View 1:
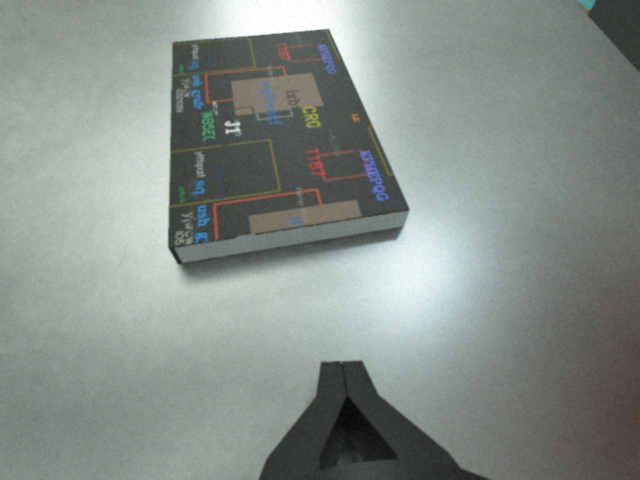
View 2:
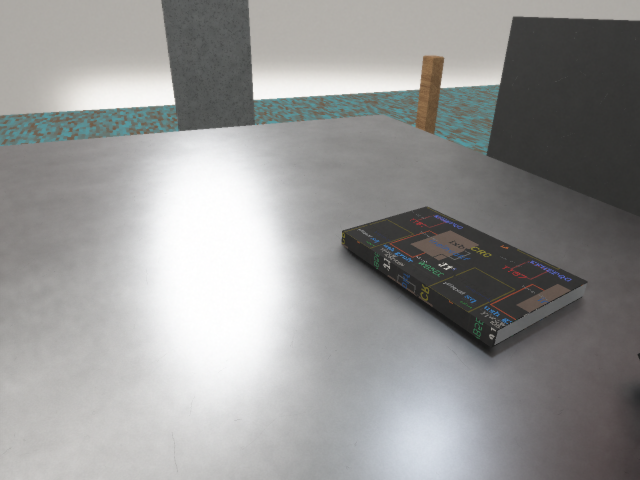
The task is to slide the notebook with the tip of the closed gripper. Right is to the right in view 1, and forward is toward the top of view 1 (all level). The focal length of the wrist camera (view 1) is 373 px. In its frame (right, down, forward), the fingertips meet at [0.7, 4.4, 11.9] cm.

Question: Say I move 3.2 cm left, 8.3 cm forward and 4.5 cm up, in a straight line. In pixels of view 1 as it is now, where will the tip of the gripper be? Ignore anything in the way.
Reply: [250, 96]

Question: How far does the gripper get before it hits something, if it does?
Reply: All the way

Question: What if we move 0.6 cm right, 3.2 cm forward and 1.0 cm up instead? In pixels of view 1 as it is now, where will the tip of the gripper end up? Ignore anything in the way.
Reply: [356, 276]
